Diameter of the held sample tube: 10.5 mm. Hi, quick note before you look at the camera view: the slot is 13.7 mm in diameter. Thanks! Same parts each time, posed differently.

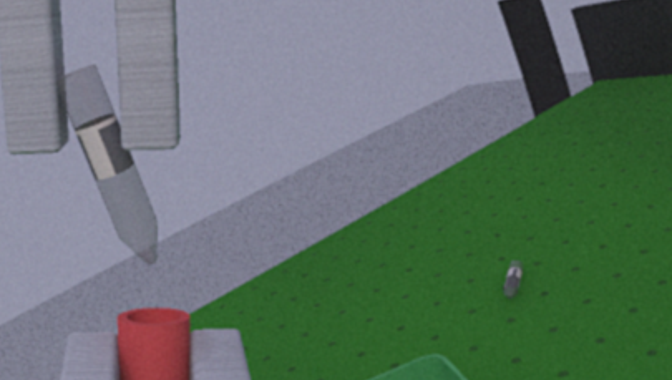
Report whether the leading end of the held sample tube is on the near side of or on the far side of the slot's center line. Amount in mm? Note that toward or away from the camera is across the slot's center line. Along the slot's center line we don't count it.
far side, 3.6 mm
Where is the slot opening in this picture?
x=153, y=316

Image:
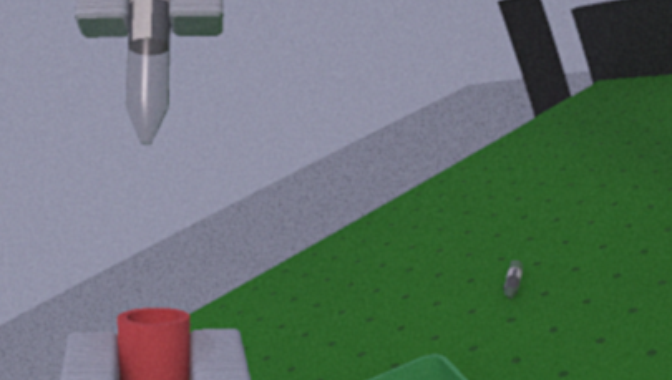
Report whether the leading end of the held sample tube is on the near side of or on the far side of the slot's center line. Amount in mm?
near side, 2.4 mm
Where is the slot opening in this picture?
x=153, y=316

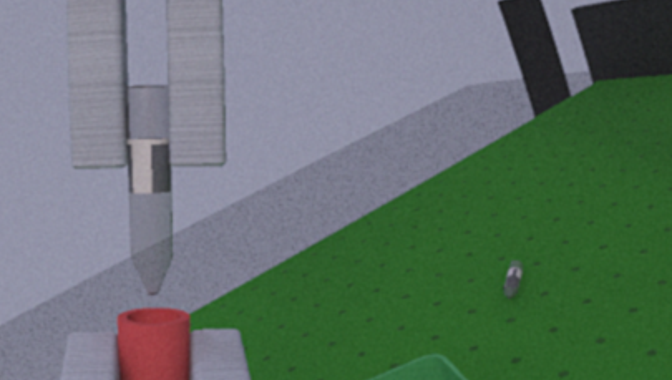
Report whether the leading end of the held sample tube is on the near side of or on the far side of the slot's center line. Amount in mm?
0.0 mm
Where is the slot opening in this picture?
x=153, y=316

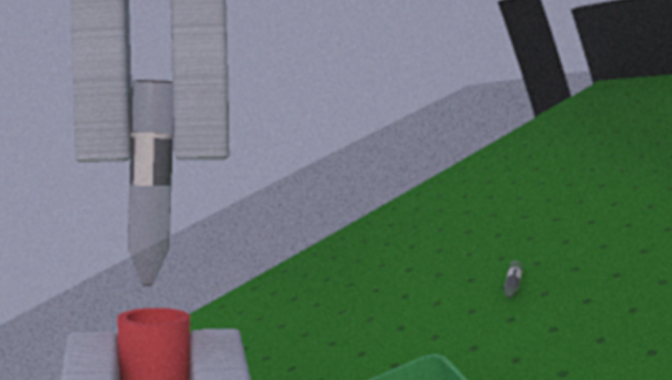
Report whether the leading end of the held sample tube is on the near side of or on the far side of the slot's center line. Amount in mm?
far side, 3.4 mm
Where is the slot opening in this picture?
x=153, y=316

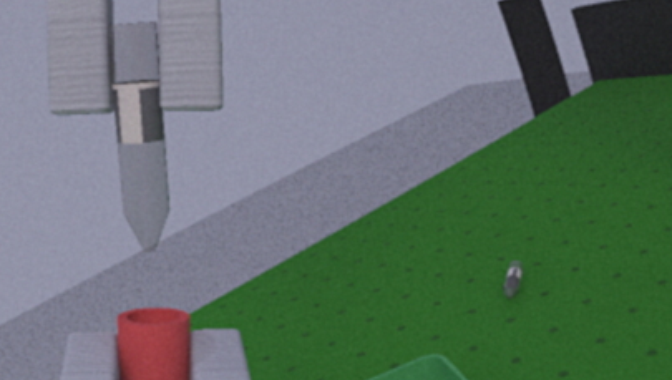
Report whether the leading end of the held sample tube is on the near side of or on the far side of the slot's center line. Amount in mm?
near side, 13.6 mm
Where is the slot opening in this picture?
x=153, y=316

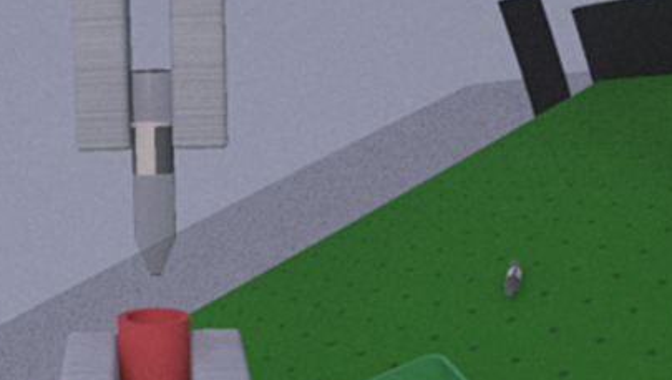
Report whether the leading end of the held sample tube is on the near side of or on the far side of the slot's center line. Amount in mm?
far side, 4.0 mm
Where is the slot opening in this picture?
x=153, y=316

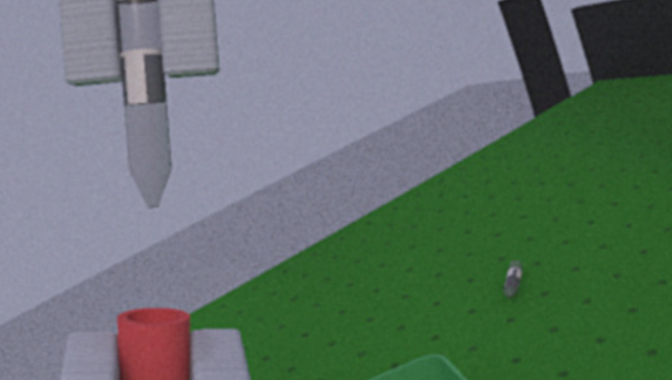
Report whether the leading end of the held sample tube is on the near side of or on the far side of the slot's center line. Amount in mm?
far side, 1.4 mm
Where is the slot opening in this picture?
x=153, y=316

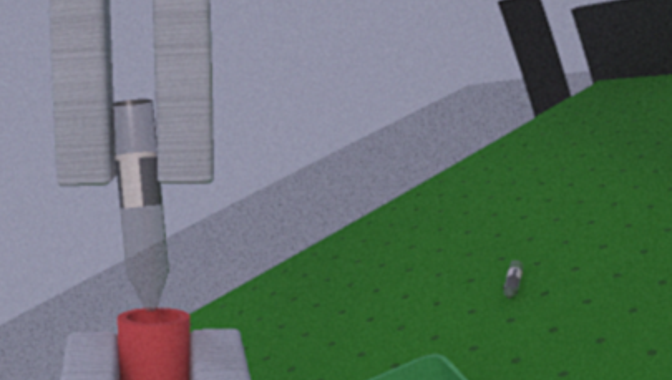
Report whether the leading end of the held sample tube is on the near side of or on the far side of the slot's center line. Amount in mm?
near side, 3.5 mm
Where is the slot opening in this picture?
x=153, y=316
